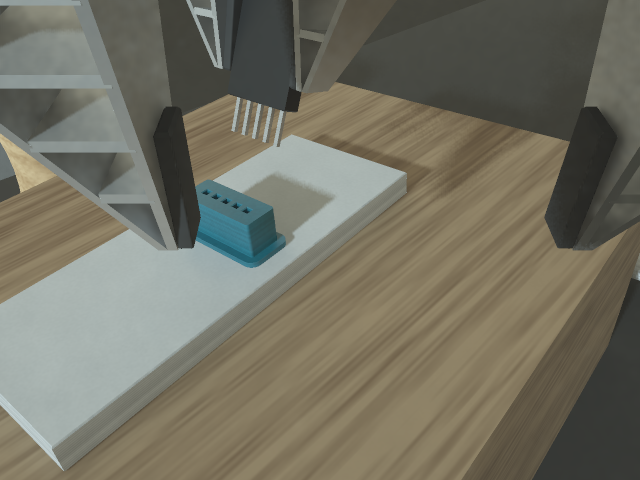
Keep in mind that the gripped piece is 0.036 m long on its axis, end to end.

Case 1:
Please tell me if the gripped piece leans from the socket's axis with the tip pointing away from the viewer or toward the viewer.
toward

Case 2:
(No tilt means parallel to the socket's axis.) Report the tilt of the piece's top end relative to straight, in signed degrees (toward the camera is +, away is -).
-17°

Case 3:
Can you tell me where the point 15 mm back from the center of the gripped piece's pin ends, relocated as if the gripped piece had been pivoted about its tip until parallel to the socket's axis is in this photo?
(246, 76)

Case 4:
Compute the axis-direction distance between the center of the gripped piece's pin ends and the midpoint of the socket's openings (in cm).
1.24

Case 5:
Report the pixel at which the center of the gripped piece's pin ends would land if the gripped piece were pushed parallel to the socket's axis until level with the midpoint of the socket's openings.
(261, 183)

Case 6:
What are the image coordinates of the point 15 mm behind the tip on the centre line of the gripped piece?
(266, 73)

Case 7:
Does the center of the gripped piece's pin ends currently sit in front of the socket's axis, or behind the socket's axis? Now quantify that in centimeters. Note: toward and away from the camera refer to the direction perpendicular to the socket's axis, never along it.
0.55 cm behind

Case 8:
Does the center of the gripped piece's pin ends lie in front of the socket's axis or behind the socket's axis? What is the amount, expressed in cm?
0.55 cm behind

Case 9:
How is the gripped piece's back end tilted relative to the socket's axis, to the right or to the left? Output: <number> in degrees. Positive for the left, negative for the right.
-19

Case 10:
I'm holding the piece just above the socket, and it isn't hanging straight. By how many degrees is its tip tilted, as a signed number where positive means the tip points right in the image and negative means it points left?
-19°

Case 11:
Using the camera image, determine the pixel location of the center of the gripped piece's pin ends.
(254, 138)

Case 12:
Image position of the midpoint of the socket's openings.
(226, 200)

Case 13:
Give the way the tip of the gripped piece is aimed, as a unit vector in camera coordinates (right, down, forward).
[-0.21, 0.93, 0.29]

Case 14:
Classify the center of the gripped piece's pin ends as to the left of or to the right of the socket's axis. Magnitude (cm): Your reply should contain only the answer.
0.90 cm right

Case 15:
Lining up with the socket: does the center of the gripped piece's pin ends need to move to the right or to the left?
left

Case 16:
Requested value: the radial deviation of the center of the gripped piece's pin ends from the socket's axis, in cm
1.05
